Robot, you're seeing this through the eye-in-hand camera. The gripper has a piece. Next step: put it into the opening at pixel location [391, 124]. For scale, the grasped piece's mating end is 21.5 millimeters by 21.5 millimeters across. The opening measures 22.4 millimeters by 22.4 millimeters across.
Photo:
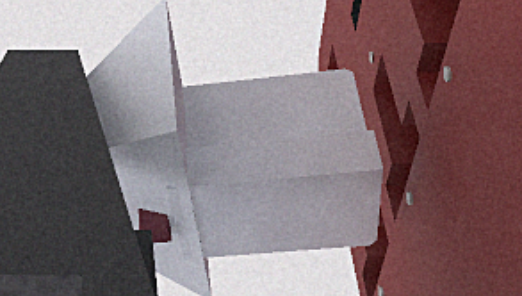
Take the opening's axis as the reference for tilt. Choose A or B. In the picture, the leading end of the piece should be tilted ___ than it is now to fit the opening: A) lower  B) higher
A
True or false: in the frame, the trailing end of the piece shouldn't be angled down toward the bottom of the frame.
True
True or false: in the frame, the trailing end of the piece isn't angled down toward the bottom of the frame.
False
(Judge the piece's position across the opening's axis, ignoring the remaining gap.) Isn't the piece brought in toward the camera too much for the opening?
Yes
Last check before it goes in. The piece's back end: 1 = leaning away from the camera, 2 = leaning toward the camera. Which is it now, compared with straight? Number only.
1
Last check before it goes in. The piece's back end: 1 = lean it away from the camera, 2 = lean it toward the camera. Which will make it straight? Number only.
2
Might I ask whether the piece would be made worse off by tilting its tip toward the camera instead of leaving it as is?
Yes
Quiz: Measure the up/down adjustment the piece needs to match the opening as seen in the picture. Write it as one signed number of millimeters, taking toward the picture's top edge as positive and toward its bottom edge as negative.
+2.9 mm
